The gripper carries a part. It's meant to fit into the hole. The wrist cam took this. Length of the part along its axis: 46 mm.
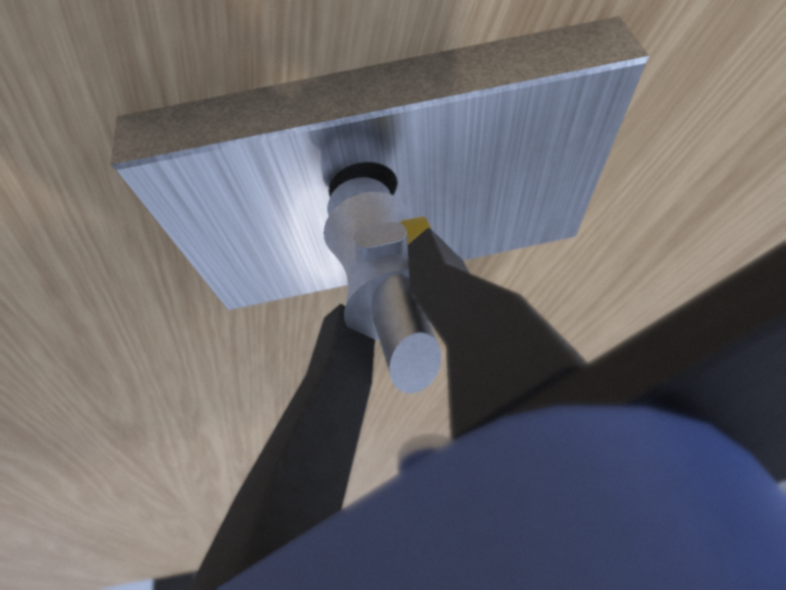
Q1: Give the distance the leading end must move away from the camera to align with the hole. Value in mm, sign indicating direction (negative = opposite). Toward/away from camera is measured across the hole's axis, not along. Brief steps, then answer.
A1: Leading end at (359, 204), hole at (363, 188)
Gap along the axis ≈ 3.6 mm
Pushed straight in, it lands at (356, 192)
Its miss has a component of 3.1 px farther from the camera
Scale that way ≈ 2.95 px/mm
Offset = 3.1 / 2.95 = 1.1 mm
Final answer: -1.1
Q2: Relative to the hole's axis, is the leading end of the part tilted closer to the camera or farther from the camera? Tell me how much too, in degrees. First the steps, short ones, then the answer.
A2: Leading end at (359, 204)
30 mm back along its center line: (392, 298)
If it were straight, that would be at (382, 316)
The difference has a component of 13.2 px closer to the camera
At about 2.43 px/mm, that's 13.2 / 2.43 = 5.4 mm
Its rear end leans asin(5.4 / 30) = 10° that way, so its leading end points farther from the camera
Final answer: 10° farther
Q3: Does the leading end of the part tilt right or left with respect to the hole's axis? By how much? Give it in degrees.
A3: 5° left
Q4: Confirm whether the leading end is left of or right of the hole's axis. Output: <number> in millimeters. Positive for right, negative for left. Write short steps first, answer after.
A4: Leading end at (359, 204), hole at (363, 188)
Gap along the axis ≈ 3.6 mm
Pushed straight in, it lands at (356, 192)
Its miss has a component of 7.5 px left
Scale that way ≈ 4.26 px/mm
Offset = 7.5 / 4.26 = 1.8 mm
Final answer: -1.8
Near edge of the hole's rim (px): (358, 164)
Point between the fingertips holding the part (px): (390, 291)
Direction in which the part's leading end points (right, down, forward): [-0.26, -0.72, 0.64]
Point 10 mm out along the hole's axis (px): (370, 221)
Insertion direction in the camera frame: [-0.19, -0.85, 0.50]
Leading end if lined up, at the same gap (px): (365, 199)
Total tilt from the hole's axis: 12°
